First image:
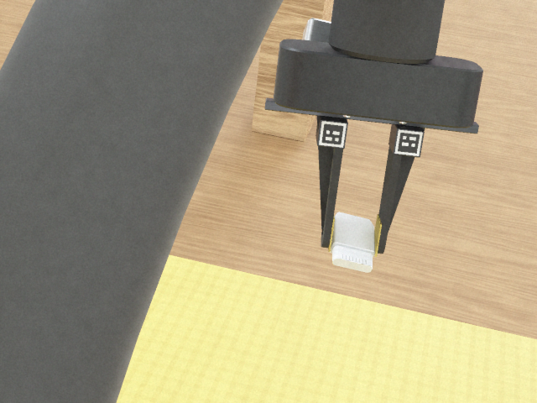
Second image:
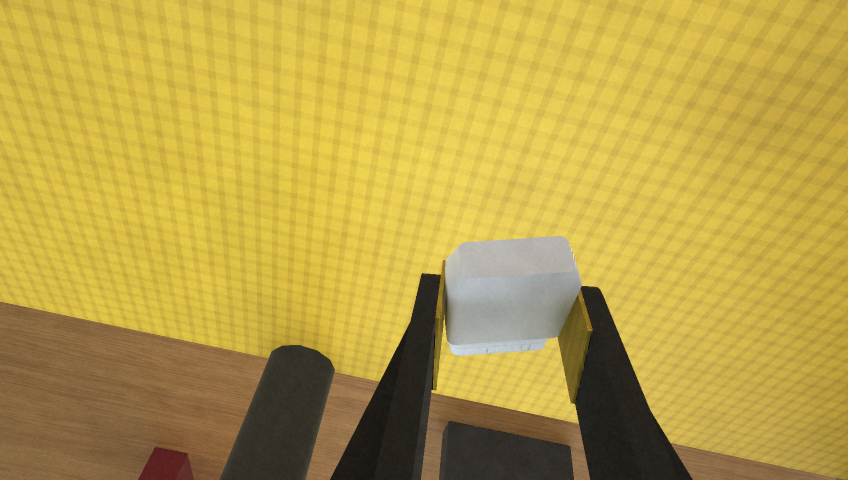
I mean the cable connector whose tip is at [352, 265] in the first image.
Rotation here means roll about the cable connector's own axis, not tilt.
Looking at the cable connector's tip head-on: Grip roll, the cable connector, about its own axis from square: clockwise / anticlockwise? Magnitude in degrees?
10° clockwise

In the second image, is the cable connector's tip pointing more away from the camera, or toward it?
away

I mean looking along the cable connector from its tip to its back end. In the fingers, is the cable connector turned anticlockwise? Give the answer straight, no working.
no

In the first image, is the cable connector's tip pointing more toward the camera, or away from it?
toward

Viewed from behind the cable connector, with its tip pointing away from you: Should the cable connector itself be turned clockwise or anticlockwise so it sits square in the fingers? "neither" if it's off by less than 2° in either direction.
clockwise
